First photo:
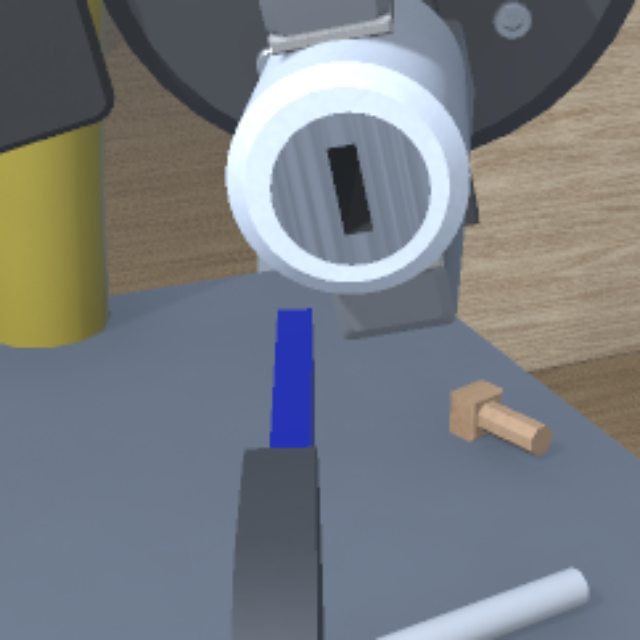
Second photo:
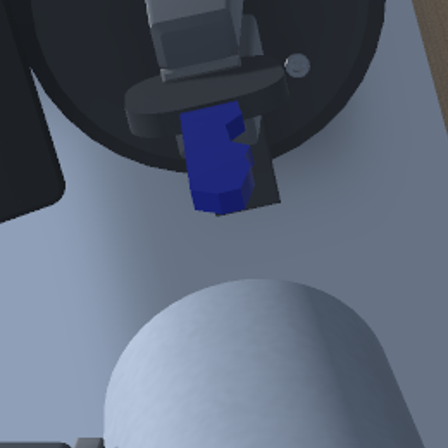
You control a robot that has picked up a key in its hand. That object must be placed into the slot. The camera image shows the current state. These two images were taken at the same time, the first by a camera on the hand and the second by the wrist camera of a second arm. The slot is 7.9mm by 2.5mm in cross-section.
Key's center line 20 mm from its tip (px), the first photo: (293, 481)
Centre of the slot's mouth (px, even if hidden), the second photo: (253, 396)
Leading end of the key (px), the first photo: (297, 345)

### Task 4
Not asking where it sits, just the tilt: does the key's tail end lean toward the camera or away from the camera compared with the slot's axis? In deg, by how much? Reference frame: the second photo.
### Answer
Away, 4°

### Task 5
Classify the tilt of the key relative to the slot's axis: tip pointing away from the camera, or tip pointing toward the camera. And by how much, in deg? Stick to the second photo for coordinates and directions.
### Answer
Toward, 4°
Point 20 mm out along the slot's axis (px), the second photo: (228, 270)

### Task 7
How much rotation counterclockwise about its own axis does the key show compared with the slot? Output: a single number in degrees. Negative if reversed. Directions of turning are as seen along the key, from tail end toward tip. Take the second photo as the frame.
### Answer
-10

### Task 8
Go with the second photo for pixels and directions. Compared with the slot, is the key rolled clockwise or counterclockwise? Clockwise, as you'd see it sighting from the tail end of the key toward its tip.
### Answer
Clockwise

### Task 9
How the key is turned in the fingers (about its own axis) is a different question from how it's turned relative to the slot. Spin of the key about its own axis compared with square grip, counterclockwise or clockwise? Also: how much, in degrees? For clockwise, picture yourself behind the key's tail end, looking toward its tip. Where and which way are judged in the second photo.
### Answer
0°
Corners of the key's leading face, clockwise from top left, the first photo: (280, 330), (313, 329), (314, 360), (281, 361)
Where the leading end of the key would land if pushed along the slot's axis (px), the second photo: (271, 368)
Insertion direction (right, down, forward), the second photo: [0.16, 0.32, -0.93]
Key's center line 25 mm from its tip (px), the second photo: (214, 130)

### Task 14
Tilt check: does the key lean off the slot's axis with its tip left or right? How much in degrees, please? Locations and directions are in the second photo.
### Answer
0°
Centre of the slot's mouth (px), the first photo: (350, 189)
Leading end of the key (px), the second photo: (231, 201)

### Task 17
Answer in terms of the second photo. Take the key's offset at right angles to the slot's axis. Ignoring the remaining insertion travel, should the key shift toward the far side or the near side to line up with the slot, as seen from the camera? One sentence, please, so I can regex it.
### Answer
It should shift toward the far side.

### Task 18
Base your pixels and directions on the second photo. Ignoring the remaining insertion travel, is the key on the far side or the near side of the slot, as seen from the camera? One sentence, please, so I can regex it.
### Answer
It is on the near side.
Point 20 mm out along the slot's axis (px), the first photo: (335, 270)
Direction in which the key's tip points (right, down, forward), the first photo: [0.00, -0.28, 0.96]
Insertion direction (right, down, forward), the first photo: [0.08, -0.28, 0.96]
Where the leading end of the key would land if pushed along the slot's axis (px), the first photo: (327, 209)
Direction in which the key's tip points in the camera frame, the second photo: [0.15, 0.25, -0.96]
